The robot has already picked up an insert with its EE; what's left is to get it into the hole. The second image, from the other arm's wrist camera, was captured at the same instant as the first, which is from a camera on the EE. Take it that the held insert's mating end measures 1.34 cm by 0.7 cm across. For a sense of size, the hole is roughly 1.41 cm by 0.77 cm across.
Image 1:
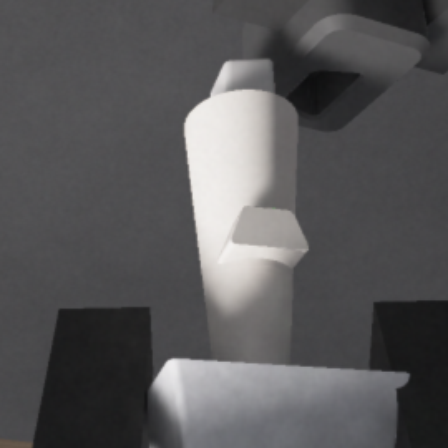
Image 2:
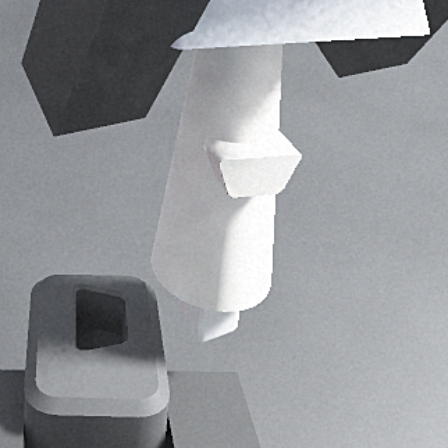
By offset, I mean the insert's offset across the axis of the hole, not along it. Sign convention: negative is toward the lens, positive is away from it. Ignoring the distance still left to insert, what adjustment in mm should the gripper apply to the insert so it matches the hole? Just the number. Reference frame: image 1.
8.7
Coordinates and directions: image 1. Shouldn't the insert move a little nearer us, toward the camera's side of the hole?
No
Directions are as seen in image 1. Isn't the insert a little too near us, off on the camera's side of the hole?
Yes
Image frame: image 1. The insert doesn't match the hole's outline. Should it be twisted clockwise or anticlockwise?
clockwise
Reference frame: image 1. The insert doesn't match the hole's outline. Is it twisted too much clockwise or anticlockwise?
anticlockwise
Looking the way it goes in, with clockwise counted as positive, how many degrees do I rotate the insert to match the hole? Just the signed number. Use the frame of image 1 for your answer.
+12
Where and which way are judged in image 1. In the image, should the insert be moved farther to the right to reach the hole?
Yes
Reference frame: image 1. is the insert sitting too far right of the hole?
no
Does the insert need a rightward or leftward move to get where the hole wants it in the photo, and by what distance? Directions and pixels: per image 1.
Rightward, 12.2 mm
